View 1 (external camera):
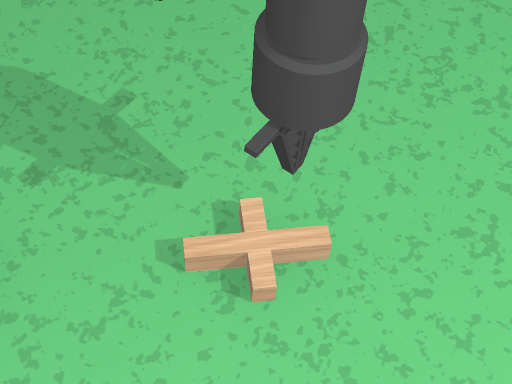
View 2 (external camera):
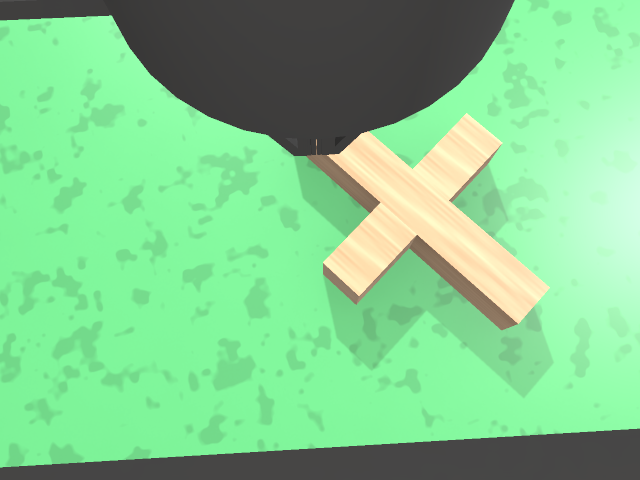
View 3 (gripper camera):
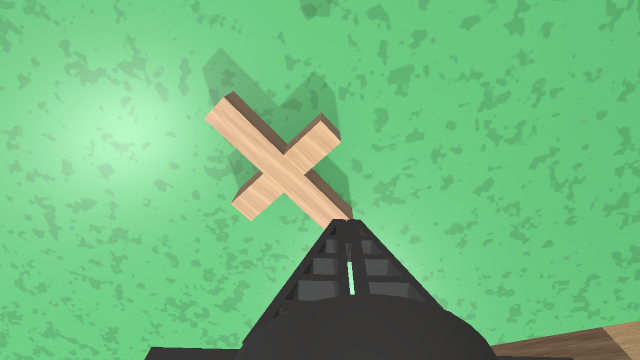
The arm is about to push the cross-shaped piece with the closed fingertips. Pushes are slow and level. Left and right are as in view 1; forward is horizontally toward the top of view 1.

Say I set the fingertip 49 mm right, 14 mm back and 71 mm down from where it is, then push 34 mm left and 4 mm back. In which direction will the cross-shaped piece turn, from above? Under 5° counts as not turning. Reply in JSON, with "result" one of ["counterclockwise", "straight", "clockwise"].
{"result": "straight"}
